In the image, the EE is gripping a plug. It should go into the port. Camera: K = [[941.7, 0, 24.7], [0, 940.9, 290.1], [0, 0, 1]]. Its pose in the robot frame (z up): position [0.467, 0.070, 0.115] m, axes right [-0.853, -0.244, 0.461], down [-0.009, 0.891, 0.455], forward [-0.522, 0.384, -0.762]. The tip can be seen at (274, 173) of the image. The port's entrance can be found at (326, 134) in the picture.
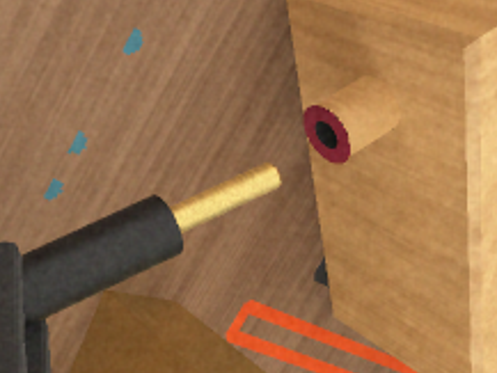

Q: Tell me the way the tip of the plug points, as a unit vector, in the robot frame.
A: [-0.86, -0.51, 0.07]

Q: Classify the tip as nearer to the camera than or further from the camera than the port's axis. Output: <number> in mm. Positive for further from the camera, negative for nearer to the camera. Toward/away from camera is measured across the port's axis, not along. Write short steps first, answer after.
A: Tip at (274, 173), port at (326, 134)
Gap along the axis ≈ 11.9 mm
Pushed straight in, it lands at (339, 132)
Its miss has a component of 12.1 px nearer to the camera
Scale that way ≈ 3.8 px/mm
Offset = 12.1 / 3.8 = 3.2 mm
Answer: -3.2

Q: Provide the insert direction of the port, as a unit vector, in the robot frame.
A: [-0.81, -0.59, 0.00]

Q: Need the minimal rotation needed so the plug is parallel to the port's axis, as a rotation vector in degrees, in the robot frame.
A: [2, -3, 5]

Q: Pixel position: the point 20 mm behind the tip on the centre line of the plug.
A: (152, 230)

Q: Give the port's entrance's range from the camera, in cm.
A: 14.7 cm

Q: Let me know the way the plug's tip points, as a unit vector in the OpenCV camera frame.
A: [0.89, -0.42, 0.20]

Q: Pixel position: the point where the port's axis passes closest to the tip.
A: (263, 174)

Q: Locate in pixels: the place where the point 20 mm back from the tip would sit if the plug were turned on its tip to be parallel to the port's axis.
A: (160, 246)

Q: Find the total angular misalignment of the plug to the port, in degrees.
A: 7°
